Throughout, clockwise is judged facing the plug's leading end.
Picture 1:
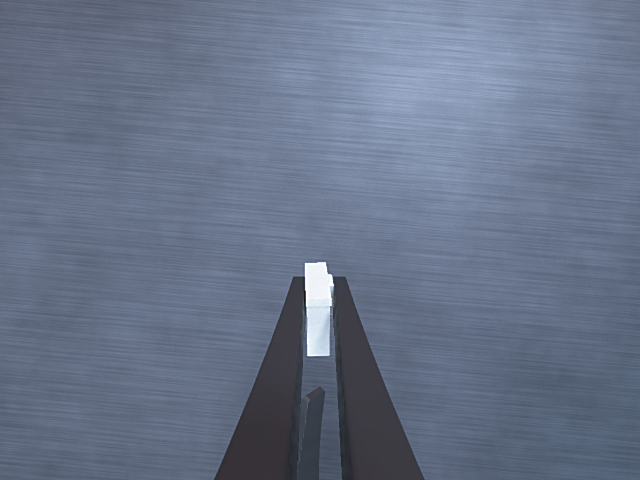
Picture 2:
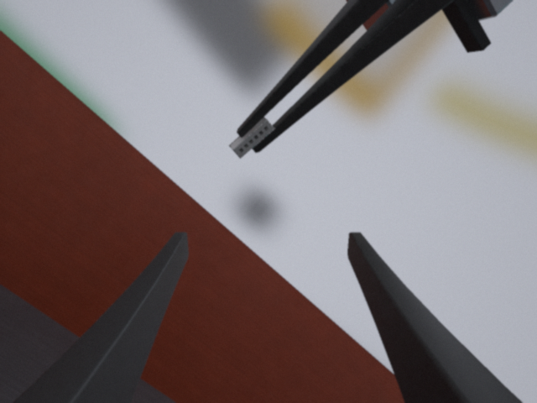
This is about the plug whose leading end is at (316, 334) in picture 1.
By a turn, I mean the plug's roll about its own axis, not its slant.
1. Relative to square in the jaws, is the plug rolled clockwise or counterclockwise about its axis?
Clockwise
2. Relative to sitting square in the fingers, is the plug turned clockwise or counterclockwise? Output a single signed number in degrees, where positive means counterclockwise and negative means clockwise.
-3
